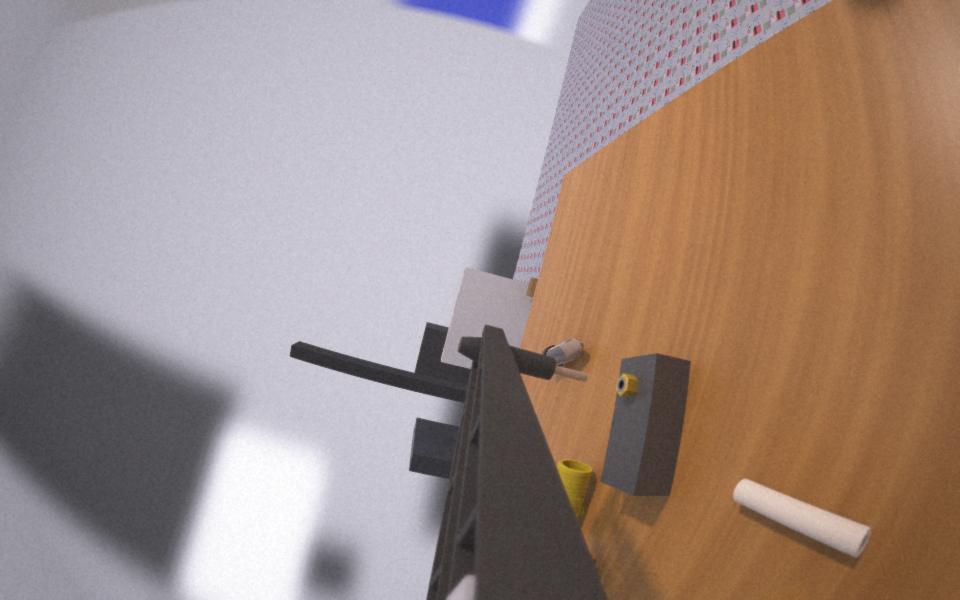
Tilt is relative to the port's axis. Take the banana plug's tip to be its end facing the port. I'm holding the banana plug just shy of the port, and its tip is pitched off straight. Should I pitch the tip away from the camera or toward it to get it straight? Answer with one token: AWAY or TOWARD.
TOWARD

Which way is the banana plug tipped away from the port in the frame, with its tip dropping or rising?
dropping

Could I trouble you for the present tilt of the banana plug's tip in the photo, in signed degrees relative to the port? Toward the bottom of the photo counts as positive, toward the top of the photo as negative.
+2°

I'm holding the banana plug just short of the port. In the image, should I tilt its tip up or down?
Up

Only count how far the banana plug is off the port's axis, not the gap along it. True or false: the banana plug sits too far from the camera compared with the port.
True

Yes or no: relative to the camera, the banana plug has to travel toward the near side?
Yes

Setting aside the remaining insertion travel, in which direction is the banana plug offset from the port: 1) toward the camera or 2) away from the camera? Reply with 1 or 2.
2
